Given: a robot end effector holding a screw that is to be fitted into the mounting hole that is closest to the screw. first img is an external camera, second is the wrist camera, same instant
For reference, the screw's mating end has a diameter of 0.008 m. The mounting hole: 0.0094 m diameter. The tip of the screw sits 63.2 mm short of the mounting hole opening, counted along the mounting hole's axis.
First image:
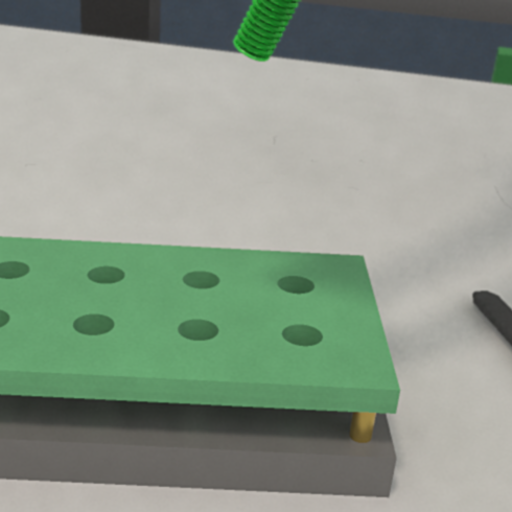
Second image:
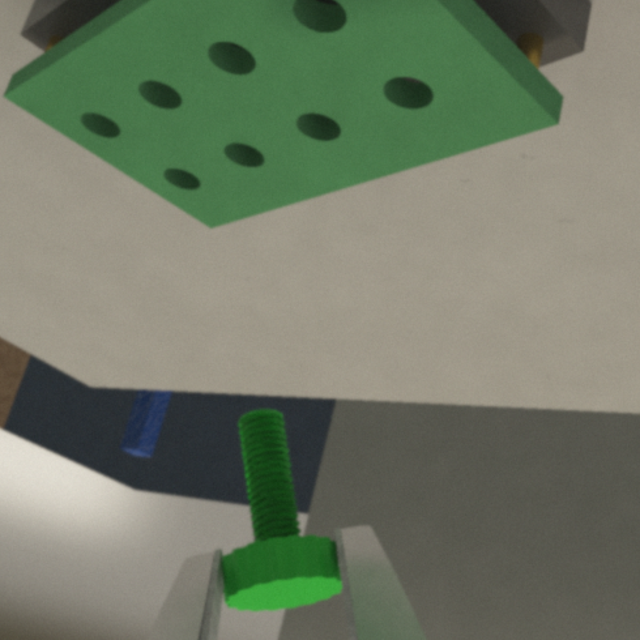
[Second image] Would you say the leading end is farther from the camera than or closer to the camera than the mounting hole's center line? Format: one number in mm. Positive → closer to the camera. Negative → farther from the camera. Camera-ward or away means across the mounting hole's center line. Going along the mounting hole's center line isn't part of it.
6.4

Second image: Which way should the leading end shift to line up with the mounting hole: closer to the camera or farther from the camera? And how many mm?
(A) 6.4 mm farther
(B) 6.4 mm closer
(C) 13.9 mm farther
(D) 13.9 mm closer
A

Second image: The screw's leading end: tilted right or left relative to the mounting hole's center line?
left

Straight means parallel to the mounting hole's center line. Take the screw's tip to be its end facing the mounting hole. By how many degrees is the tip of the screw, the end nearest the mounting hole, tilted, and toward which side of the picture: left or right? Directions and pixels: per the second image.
21.1° to the left

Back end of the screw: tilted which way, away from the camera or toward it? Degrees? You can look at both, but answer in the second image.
Toward the camera, 11.9°

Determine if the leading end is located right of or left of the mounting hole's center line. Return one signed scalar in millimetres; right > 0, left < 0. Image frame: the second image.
4.1

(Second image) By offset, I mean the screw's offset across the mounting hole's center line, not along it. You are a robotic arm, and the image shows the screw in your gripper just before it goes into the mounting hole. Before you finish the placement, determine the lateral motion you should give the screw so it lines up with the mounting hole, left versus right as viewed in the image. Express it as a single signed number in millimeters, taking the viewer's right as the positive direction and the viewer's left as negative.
-4.1 mm

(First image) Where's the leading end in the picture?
(251, 50)

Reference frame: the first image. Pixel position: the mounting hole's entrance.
(198, 329)

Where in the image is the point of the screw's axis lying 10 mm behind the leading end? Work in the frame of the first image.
(274, 4)

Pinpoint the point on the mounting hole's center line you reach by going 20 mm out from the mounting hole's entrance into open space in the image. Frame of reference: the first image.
(202, 250)

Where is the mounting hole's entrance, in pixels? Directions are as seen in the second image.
(318, 127)

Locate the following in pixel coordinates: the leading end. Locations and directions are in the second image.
(260, 418)

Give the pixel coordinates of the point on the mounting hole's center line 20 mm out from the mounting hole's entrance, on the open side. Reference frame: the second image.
(294, 212)

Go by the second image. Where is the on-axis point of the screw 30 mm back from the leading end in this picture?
(285, 591)

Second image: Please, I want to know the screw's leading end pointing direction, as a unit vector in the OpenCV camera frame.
[-0.14, -0.86, 0.48]

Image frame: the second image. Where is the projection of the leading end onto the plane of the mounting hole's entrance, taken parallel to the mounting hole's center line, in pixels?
(343, 115)

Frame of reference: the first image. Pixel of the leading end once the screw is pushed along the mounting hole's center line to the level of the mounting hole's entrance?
(231, 330)

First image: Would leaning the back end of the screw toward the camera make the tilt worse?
Yes

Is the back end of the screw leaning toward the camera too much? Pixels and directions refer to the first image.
Yes
